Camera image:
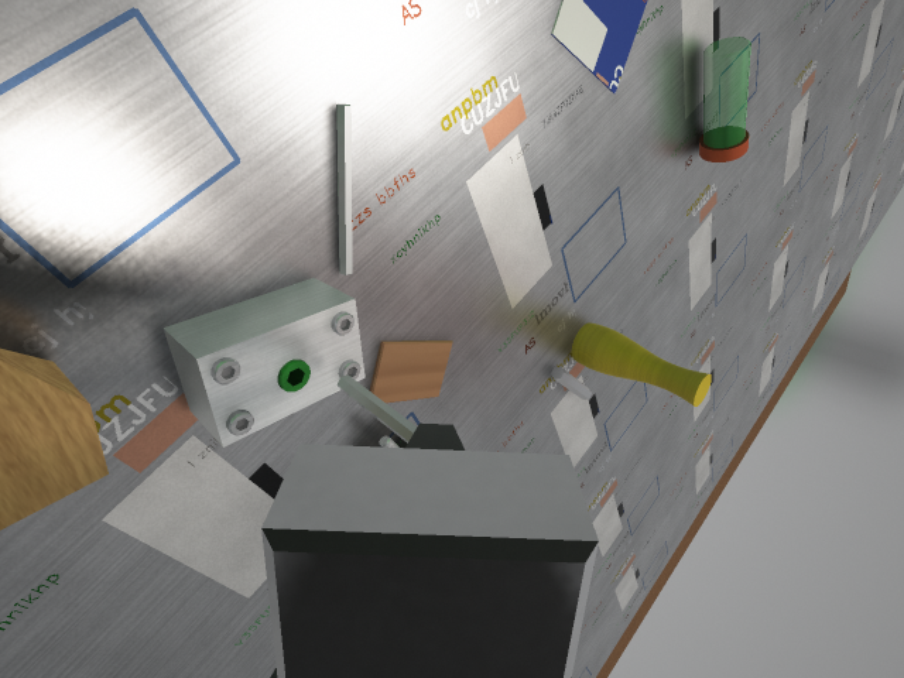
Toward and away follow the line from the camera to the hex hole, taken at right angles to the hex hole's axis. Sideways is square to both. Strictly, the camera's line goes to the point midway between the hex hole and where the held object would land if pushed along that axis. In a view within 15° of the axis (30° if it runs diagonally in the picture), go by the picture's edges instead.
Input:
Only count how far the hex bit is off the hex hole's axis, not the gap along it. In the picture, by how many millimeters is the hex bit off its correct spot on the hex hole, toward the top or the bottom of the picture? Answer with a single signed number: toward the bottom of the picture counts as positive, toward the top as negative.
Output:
-6 mm
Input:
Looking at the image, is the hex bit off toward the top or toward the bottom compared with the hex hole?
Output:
It's off toward the top of the image.
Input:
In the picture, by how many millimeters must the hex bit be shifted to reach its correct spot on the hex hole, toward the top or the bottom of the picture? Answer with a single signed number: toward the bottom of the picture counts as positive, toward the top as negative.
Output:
+6 mm
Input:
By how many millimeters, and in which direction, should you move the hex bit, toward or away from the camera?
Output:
6 mm toward the camera
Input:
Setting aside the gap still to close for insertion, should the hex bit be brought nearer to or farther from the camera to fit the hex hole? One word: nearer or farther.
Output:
nearer
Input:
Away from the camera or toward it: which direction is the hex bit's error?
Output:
Away from the camera.
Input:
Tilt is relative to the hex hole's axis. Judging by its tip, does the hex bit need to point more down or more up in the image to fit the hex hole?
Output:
down
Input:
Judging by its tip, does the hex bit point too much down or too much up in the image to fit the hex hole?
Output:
up
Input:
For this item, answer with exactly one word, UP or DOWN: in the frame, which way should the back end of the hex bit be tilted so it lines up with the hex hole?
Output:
UP
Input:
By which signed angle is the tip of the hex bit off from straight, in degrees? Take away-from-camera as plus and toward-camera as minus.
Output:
-3°
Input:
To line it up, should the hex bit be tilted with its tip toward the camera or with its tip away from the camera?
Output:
Tilt it 3° with its tip away from the camera.
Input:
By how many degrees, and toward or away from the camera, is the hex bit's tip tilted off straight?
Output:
3 degrees, toward the camera.
